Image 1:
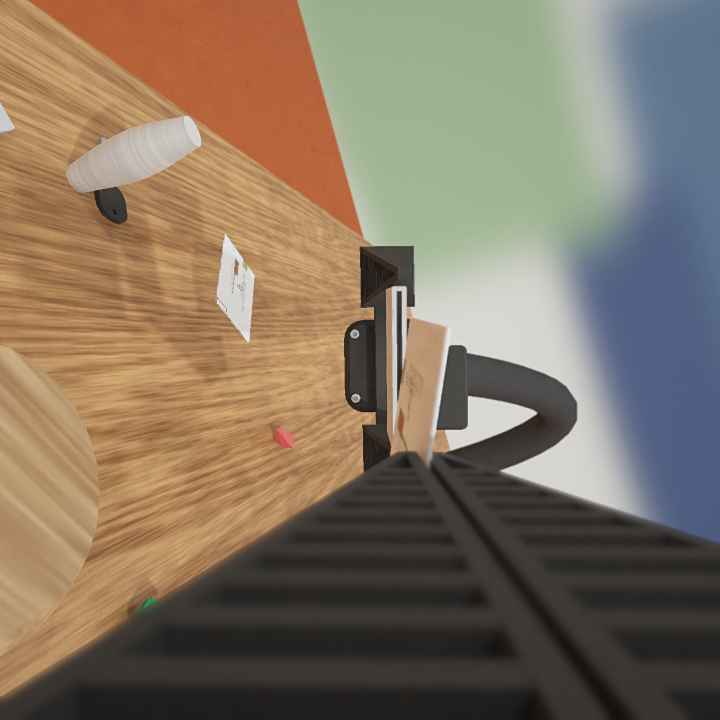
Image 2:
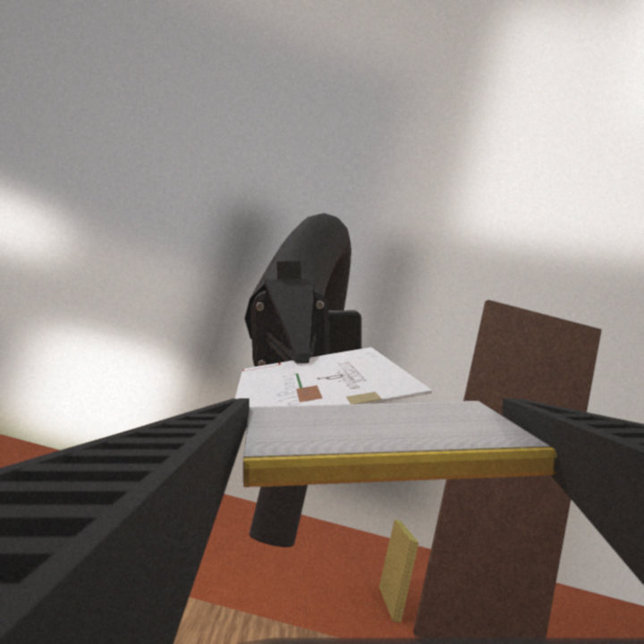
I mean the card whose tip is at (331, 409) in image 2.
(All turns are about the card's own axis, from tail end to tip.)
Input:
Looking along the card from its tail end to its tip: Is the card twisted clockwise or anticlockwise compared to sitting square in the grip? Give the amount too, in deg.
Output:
clockwise, 7 degrees
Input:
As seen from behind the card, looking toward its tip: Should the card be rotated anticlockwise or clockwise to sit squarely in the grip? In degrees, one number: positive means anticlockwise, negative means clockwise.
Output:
7
